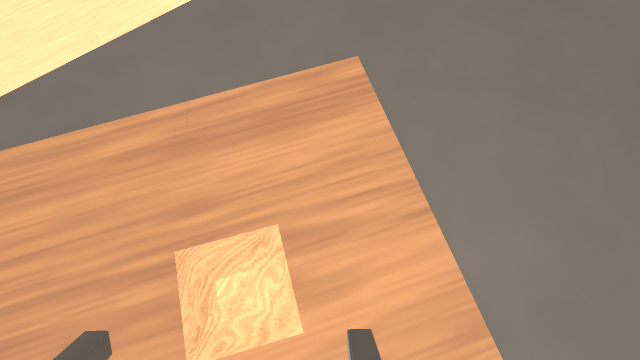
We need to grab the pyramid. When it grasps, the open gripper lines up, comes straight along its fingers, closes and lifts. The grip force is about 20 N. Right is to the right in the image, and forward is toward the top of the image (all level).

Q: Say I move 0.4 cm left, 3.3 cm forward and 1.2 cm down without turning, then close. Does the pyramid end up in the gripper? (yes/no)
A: no

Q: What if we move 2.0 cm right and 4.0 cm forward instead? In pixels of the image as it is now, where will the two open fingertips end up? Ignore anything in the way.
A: [181, 234] and [392, 232]
